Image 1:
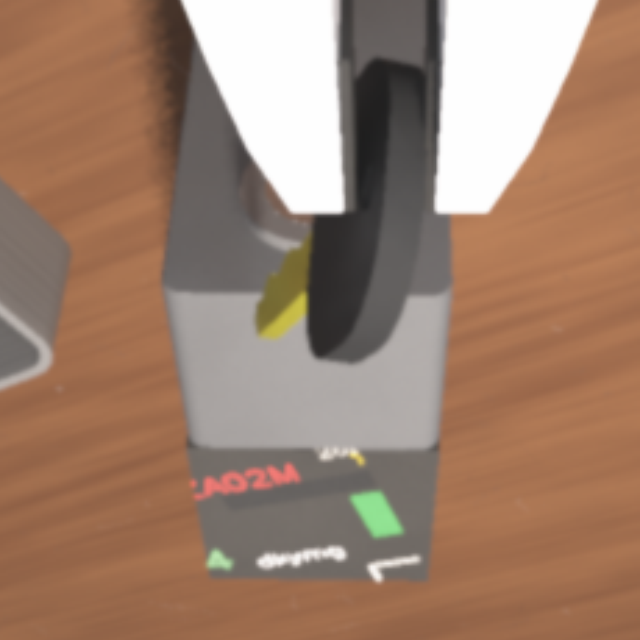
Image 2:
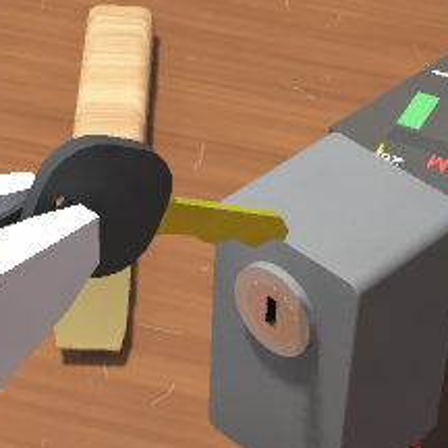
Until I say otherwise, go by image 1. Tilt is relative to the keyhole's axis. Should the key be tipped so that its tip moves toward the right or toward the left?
Its tip should move toward the right.

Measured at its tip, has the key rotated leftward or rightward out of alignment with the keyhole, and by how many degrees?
Leftward, 14°

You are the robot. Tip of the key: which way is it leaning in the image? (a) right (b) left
b

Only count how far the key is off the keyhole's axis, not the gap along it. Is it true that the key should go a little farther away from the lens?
Yes

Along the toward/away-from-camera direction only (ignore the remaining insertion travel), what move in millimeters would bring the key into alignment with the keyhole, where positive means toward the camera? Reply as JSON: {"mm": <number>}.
{"mm": -24.7}

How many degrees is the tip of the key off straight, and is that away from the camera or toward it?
29°, away from the camera

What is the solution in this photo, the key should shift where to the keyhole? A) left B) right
B

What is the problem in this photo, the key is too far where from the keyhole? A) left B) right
A

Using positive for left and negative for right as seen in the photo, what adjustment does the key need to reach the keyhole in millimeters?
-7.1 mm
